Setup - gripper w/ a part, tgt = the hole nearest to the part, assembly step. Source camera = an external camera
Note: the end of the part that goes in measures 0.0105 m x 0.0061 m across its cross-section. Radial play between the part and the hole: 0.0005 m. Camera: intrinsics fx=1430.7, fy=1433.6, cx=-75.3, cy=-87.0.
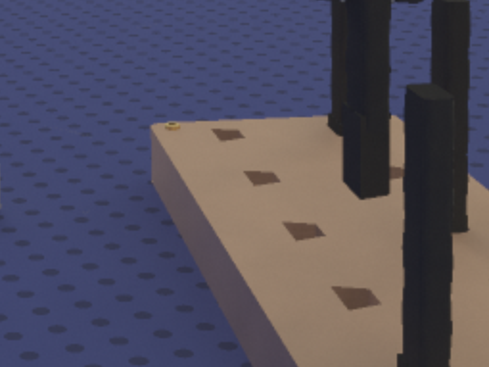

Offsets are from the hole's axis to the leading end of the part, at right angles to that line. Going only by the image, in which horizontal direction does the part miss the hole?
Rightward

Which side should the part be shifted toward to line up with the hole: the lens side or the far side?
the far side
